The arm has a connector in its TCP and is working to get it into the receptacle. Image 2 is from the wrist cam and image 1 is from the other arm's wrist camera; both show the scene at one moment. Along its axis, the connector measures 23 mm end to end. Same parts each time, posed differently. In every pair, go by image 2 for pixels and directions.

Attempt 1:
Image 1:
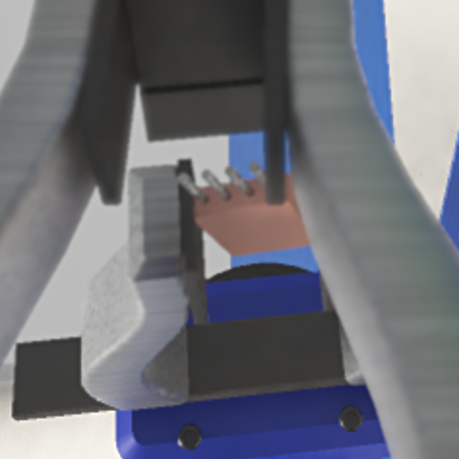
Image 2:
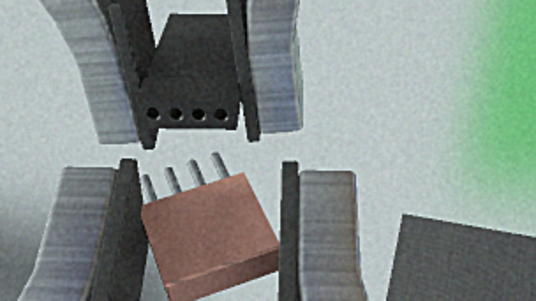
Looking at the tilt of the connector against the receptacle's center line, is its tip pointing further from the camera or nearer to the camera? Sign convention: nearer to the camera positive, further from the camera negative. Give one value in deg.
+4
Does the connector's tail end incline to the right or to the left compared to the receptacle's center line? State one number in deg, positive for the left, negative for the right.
-23
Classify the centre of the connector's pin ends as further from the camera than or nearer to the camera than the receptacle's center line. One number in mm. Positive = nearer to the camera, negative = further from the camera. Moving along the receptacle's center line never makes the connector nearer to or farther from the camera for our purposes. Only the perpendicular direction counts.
-2.0
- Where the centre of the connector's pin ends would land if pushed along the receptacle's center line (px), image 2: [189, 127]

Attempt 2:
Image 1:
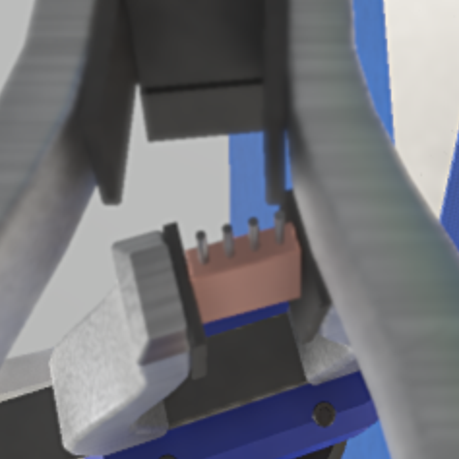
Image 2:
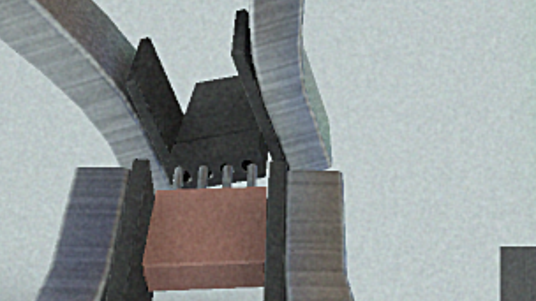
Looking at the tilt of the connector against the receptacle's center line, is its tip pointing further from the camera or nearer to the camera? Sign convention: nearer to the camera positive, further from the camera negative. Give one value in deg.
+9
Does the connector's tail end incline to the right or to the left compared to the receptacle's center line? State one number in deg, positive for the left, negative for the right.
-4
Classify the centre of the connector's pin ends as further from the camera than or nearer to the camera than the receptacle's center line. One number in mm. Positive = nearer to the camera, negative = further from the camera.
+7.0
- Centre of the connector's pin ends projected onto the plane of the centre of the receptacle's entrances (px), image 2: [224, 133]

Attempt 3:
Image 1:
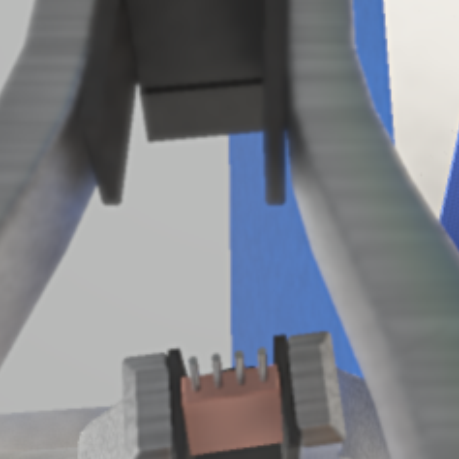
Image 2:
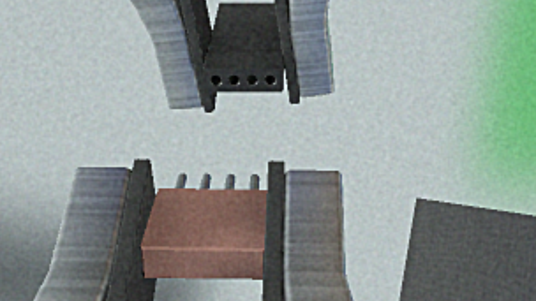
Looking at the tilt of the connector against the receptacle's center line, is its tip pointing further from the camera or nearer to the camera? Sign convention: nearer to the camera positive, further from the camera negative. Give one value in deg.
-3
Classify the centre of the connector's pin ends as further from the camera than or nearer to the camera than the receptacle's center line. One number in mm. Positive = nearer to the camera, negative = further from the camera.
+5.0
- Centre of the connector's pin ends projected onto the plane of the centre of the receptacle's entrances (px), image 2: [238, 55]
